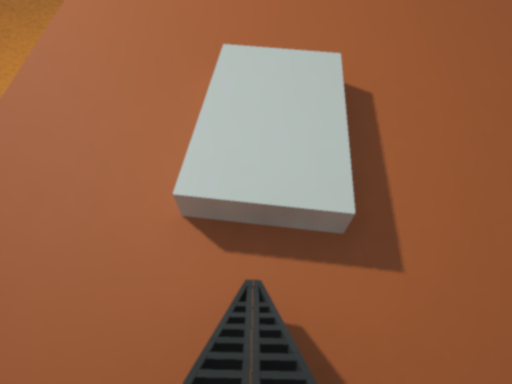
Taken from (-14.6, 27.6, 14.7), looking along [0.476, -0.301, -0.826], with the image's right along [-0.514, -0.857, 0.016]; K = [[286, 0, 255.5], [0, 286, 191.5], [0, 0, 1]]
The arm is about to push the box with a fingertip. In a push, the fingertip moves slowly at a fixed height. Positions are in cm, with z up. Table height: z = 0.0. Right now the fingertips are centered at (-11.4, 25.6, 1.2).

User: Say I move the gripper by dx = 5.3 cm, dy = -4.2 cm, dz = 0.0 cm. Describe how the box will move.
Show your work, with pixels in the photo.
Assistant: The push goes from (252, 289) to (268, 173).
In the photo, it goes mostly up.
The center of mass is at (272, 122).
The push's line passes through the center of mass.
Pushing up, through the center of mass, slides it with almost no turn.
Answer: It slides along with almost no turn.

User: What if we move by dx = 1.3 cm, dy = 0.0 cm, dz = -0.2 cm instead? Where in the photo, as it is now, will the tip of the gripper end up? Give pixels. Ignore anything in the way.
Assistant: (239, 266)
